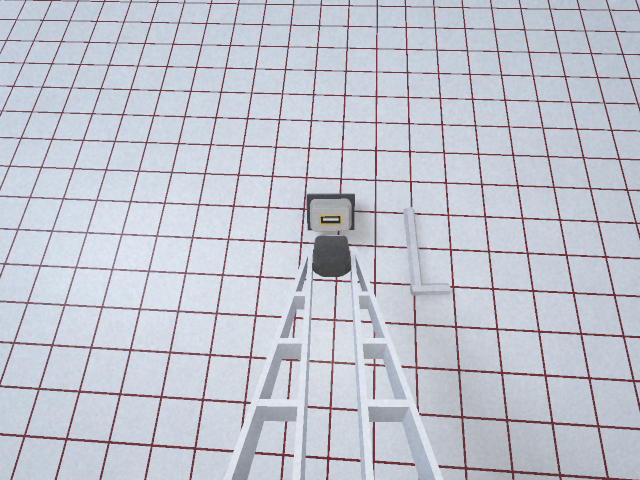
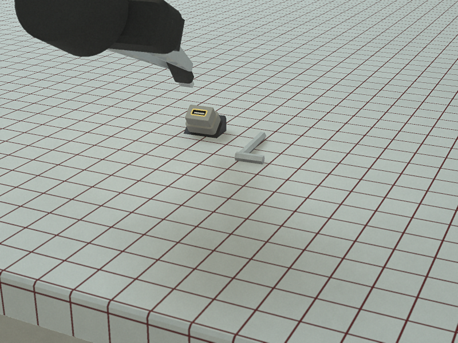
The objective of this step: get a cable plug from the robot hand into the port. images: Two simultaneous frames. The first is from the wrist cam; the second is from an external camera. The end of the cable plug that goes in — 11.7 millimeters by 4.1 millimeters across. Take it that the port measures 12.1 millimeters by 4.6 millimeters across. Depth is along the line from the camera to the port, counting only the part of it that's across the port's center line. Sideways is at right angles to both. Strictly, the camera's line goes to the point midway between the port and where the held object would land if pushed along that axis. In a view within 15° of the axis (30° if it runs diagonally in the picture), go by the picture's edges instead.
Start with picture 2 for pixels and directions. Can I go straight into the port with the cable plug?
Yes. It's lined up and straight, so push it straight in.
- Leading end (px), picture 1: (331, 239)
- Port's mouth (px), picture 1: (330, 219)
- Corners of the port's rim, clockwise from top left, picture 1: (320, 216), (340, 216), (340, 223), (320, 223)
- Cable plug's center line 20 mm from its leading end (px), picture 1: (331, 253)
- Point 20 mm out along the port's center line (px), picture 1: (330, 229)
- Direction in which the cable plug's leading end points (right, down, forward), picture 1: [0.01, -0.33, 0.94]
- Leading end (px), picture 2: (187, 85)
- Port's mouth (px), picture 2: (199, 112)
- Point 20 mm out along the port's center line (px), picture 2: (192, 98)
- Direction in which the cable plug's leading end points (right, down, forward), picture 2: [0.22, 0.52, 0.82]
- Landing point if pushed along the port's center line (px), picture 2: (199, 112)
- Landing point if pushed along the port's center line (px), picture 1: (331, 219)
